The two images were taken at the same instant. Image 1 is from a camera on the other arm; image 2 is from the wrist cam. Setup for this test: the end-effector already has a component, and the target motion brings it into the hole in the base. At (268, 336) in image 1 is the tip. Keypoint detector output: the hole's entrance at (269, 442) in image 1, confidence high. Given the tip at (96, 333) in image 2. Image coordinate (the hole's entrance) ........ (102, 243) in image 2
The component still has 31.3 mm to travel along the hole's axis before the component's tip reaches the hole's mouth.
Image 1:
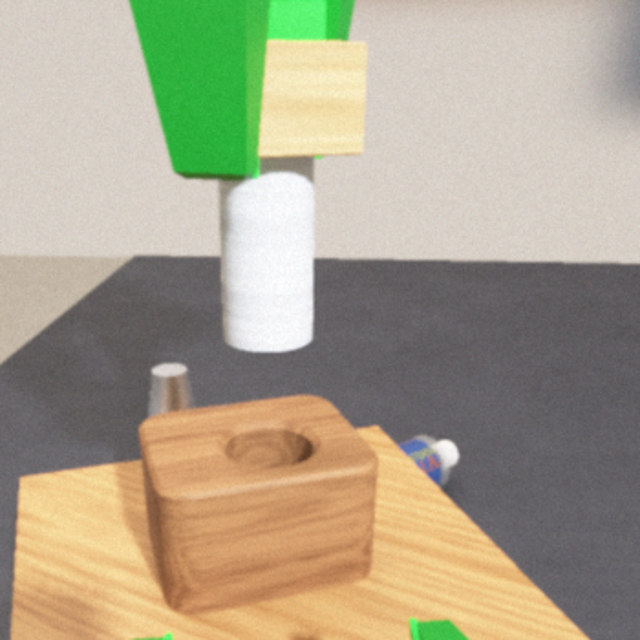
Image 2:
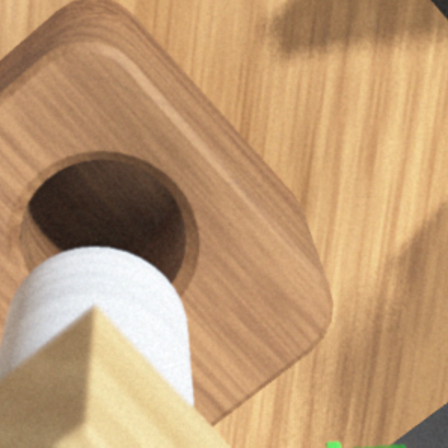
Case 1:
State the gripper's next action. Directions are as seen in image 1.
It's lined up and straight, so push it straight in.
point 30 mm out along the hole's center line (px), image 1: (268, 341)
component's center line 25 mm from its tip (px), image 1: (266, 240)
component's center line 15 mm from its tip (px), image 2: (91, 389)
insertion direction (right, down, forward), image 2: [0.06, -0.21, 0.98]
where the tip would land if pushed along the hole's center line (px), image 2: (103, 243)
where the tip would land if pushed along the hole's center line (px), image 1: (269, 442)
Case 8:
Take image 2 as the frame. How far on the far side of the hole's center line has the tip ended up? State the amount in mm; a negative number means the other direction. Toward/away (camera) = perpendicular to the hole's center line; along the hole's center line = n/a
0
